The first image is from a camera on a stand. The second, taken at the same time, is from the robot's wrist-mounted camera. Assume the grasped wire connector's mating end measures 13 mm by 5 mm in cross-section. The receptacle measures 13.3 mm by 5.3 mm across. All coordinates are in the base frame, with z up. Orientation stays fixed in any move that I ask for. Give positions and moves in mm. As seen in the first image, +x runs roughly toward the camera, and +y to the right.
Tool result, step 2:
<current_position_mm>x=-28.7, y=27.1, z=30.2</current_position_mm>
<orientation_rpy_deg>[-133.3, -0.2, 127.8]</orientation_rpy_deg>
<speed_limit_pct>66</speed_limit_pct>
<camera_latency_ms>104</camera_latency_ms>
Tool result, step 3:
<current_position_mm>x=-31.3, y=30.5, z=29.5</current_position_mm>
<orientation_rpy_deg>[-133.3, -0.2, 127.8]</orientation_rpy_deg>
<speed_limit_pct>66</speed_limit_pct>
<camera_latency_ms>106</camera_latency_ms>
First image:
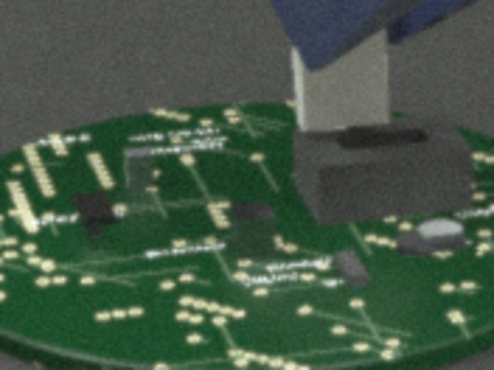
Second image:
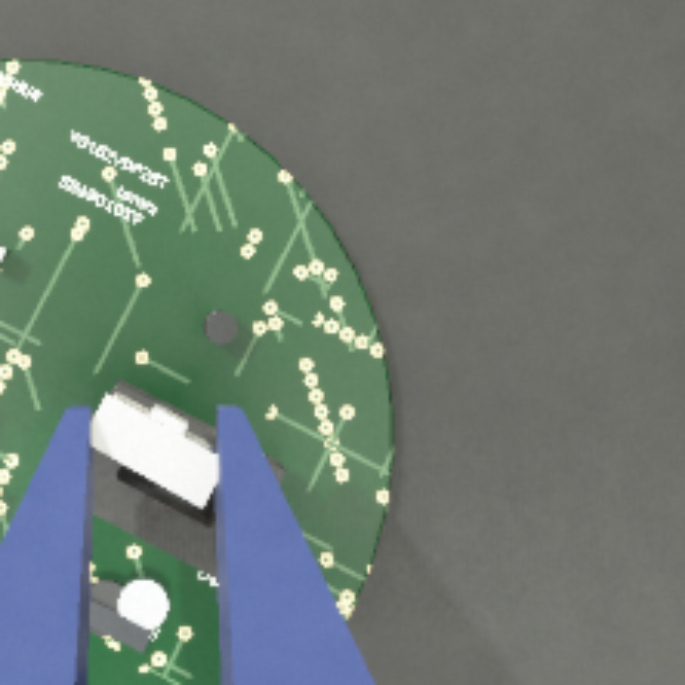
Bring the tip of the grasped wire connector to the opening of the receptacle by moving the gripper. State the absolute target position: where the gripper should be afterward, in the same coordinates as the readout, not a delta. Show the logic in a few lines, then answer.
Now at x=-31.3, y=30.5, z=29.5
Move by x=3.2, y=5.4, z=-1.5
x: -31.3 + 3.2 = -28.1
y: 30.5 + 5.4 = 35.9
z: 29.5 - 1.5 = 28.0
Answer: x=-28.1, y=35.9, z=28.0
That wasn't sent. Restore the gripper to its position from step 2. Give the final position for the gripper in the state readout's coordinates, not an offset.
x=-28.7, y=27.1, z=30.2
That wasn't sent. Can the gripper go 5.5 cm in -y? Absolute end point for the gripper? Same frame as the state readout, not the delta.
x=-31.3, y=-24.5, z=29.5
